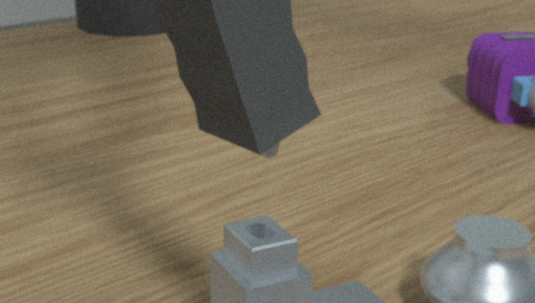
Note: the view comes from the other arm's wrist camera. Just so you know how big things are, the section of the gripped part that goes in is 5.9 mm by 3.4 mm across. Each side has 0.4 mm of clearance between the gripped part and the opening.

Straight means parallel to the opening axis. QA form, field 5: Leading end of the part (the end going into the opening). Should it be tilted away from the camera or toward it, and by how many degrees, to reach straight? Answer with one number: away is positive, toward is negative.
-9°

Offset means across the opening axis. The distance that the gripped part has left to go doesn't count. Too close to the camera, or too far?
Too close.

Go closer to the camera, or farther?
Farther.

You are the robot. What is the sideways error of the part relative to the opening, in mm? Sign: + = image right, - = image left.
+1.1 mm

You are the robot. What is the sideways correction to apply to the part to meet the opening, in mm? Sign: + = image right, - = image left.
-1.1 mm

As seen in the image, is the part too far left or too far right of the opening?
Too far right

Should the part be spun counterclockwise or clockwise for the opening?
Clockwise

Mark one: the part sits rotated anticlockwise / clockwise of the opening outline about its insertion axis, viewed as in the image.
anticlockwise

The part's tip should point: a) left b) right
a

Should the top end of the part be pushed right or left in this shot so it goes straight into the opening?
Right.
